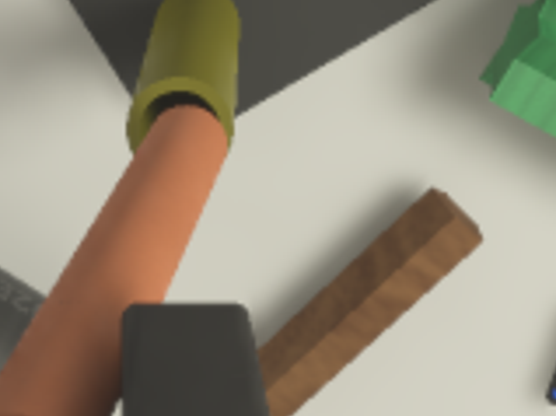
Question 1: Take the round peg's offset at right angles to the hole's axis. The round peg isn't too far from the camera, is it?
No, it isn't.

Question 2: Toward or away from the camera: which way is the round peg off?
Toward the camera

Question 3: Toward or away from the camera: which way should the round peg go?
Away from the camera

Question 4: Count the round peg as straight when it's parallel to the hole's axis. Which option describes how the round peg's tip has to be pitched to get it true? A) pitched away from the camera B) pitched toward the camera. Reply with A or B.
A

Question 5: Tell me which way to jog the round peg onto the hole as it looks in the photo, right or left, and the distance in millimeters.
Left, 1 millimeter

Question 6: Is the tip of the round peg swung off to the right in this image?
Yes.
